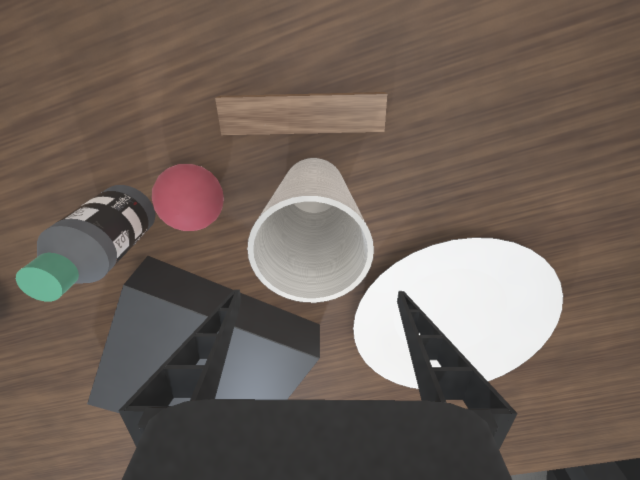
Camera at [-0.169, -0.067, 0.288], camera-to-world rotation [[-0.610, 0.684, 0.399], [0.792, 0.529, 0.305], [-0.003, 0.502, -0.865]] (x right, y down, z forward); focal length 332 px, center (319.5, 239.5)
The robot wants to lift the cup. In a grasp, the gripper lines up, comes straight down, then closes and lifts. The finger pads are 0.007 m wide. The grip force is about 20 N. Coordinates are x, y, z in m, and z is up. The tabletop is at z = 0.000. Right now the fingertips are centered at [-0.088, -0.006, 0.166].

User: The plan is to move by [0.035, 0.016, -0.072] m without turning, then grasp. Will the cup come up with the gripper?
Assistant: No.
